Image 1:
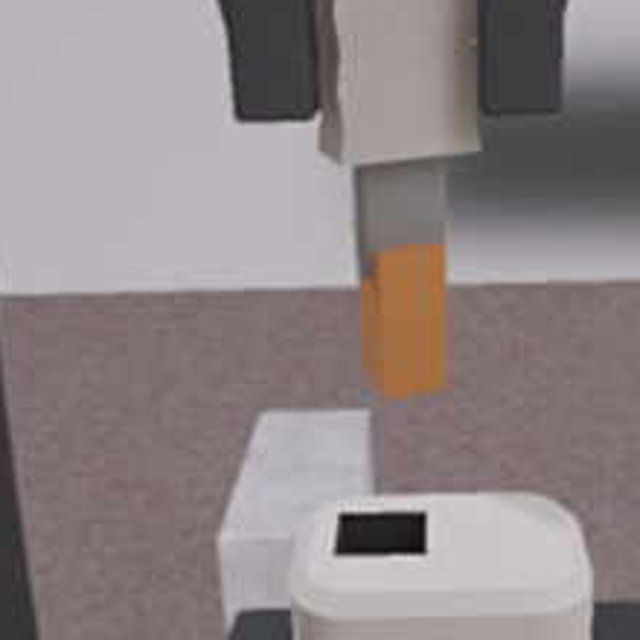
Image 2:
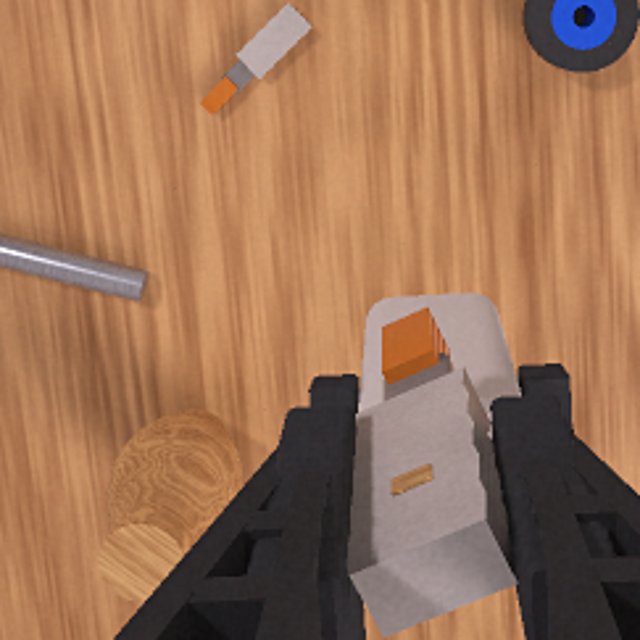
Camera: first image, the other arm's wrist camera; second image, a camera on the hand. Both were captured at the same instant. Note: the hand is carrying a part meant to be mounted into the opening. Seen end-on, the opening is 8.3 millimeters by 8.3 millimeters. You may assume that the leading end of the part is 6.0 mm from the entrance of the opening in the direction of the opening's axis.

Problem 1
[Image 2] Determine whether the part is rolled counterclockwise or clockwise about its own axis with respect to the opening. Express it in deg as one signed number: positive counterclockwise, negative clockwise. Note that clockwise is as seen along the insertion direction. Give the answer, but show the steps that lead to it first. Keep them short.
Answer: Across its tip, its midline runs from (395, 344) to (435, 327)
Matched to the opening, that would run from (393, 337) to (437, 334)
So it's rolled about 22° counterclockwise
Answer: +22
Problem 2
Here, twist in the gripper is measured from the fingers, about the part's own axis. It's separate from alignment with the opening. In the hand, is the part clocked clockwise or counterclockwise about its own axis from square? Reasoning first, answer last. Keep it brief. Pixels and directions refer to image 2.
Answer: Across its tip, its midline runs from (395, 344) to (435, 327)
Square in the fingers, that would run from (393, 337) to (437, 334)
So it's rolled about 22° counterclockwise
Answer: Counterclockwise
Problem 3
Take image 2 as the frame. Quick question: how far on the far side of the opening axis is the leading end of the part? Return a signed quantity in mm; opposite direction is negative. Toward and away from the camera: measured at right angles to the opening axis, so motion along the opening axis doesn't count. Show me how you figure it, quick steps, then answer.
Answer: Image 2: tip at (415, 335), opening at (409, 462)
Image 1: tip at (404, 384), opening at (381, 533)
Let g be the gap along the axis, d the offset away from image 2's camera, and s the offset to the right in image 2
s ≈ 1.5 mm
In image 2 it looks -17.9 mm out along the axis: 0.45 g + 0.89 d - 0.01 s = -17.9
In image 1 it looks 16.4 mm out along the axis: 0.87 g - 0.49 d - 0.04 s = 16.4
Solving: g = 5.9 mm, d = -23.1 mm
Answer: -23.1
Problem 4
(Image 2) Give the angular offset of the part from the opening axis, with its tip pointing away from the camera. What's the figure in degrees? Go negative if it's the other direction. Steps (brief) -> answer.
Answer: Tip at (415, 335)
50 mm back along its center line: (429, 528)
If it were straight, that would be at (423, 510)
The difference has a component of 18.5 px away from the camera
At about 9.06 px/mm, that's 18.5 / 9.06 = 2.0 mm
Its back end leans asin(2.0 / 50) = 2° that way, so its tip points towards the camera
Answer: -2
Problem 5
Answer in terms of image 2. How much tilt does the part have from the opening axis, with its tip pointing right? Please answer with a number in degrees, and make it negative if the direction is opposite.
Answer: -1
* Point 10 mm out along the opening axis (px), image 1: (376, 438)
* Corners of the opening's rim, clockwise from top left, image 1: (340, 513), (424, 511), (425, 554), (335, 556)
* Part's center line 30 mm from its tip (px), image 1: (397, 113)
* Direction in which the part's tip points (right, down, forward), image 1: [0.02, 0.90, 0.43]
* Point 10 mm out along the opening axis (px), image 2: (410, 493)
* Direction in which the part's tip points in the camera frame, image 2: [-0.01, -0.28, 0.96]
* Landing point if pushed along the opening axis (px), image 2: (414, 322)
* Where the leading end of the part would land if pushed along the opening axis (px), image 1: (406, 433)
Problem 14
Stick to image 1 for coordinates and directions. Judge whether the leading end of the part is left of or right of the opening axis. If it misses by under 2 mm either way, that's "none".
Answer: Right
